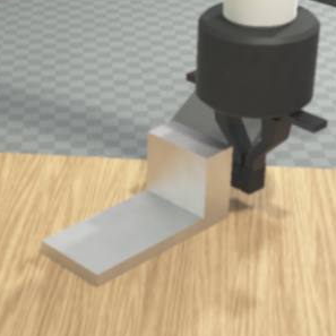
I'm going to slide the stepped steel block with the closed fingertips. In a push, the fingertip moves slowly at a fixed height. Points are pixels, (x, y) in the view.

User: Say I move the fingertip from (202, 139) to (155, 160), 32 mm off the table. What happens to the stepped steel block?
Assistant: It slides, and turns counterclockwise by about 15° (seen from above).
